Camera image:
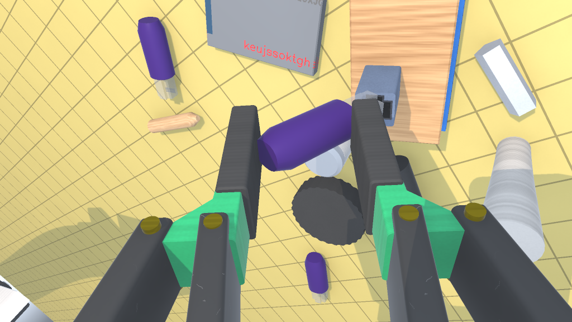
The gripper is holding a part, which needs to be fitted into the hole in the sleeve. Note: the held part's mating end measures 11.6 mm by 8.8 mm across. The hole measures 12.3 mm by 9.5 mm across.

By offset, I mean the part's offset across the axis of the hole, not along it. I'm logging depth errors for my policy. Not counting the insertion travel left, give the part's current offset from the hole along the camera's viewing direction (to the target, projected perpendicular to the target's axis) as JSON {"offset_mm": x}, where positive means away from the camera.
{"offset_mm": -5}
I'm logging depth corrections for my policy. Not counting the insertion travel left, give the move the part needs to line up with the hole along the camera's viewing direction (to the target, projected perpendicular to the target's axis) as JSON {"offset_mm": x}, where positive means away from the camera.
{"offset_mm": 5}
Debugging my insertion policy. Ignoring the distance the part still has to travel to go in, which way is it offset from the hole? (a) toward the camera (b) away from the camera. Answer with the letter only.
a
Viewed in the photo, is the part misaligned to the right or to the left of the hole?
Left
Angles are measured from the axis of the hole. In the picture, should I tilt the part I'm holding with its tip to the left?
Yes
